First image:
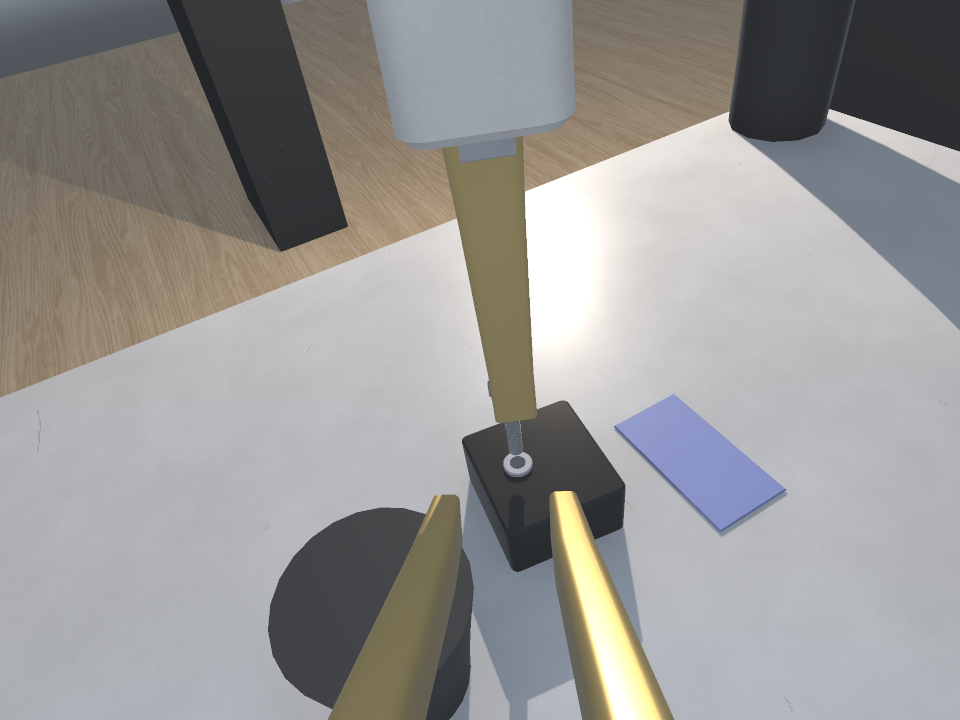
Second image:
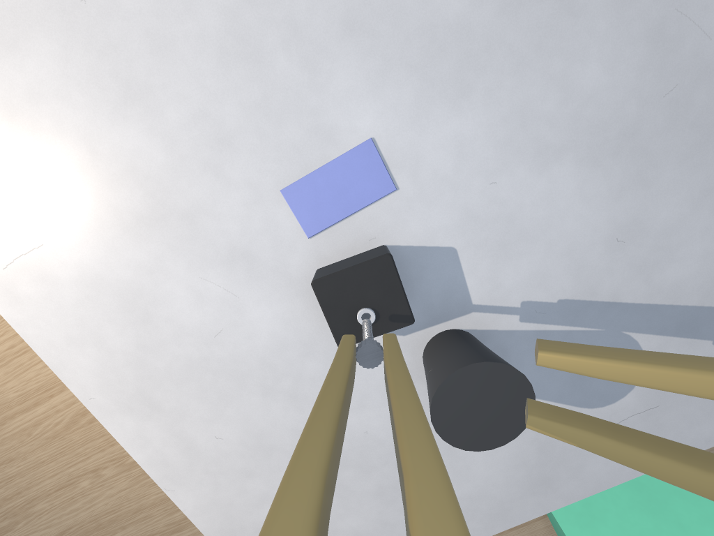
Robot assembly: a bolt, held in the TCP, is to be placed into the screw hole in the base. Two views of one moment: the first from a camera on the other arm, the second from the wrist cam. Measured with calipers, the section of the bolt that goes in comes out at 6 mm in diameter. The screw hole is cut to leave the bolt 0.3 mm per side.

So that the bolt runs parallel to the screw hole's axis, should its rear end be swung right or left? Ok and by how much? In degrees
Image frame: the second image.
0°
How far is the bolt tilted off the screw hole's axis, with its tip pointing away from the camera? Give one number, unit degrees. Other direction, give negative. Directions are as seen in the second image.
0
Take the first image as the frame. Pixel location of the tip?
x=516, y=450
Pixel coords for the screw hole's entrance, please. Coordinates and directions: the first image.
x=517, y=462
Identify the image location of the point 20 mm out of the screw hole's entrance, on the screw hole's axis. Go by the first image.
x=513, y=430
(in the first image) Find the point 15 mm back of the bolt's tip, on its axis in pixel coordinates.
x=512, y=425
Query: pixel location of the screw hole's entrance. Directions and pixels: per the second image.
x=366, y=317
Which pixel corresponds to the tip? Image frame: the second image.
x=366, y=322
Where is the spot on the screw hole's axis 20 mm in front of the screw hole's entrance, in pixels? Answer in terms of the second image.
x=367, y=331
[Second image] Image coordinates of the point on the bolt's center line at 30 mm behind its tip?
x=369, y=347
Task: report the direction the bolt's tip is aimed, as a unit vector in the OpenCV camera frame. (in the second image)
[-0.01, -0.26, 0.96]
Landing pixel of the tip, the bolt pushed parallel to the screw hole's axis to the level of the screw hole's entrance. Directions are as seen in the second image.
x=366, y=317
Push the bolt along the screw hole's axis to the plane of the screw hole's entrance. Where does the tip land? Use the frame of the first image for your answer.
x=517, y=462
